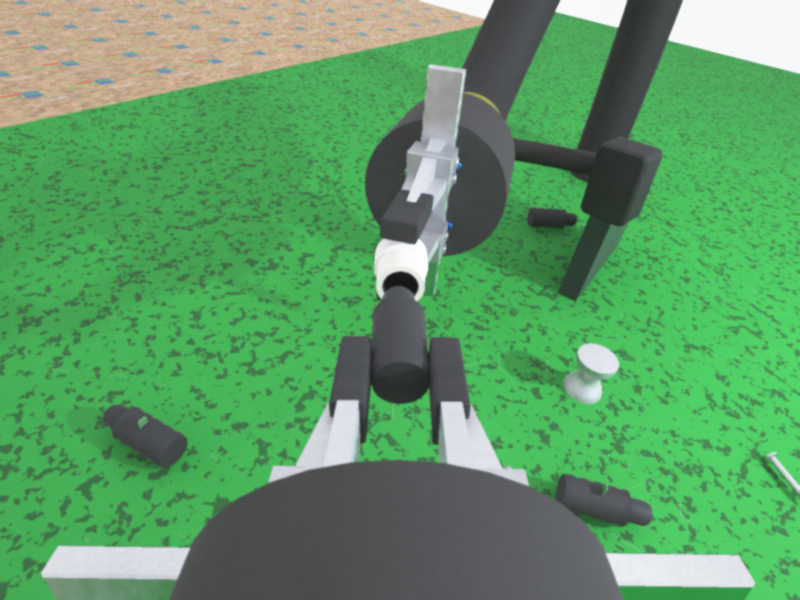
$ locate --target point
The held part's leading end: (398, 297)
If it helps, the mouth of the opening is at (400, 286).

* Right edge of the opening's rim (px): (417, 287)
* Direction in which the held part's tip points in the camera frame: [-0.02, -0.57, 0.82]
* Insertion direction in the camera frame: [0.01, -0.57, 0.82]
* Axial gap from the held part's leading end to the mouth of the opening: 10.7 mm
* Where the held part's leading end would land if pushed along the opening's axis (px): (398, 281)

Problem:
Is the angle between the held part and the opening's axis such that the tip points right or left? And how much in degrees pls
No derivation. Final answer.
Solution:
1.6 degrees left

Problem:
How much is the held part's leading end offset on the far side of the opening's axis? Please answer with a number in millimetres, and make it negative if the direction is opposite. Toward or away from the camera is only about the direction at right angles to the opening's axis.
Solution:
-2.4
